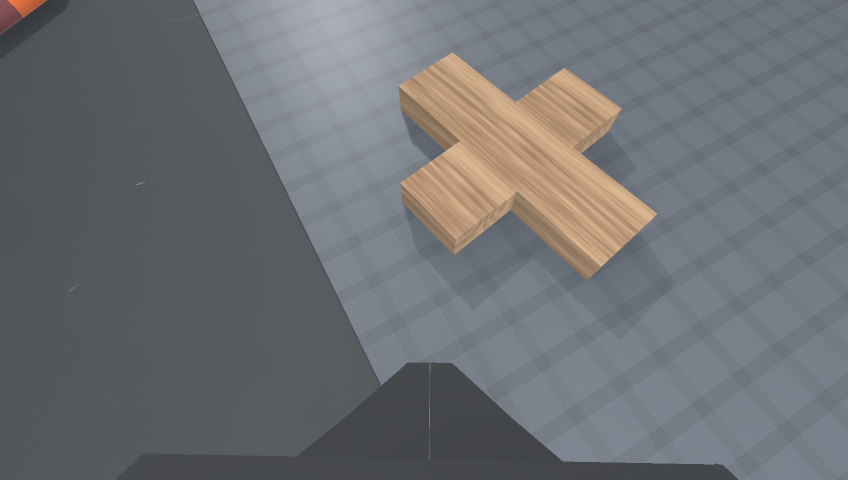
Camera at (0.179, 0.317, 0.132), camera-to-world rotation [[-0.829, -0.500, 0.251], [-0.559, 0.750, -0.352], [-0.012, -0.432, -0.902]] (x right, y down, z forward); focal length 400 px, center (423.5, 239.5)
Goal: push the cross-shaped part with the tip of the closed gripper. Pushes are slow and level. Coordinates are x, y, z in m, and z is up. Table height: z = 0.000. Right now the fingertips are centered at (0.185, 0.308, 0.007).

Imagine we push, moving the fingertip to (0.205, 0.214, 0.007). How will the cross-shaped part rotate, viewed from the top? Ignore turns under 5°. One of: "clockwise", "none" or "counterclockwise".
none

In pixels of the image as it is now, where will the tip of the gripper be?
(521, 146)

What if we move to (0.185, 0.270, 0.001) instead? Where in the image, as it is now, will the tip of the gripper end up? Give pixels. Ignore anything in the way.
(491, 293)
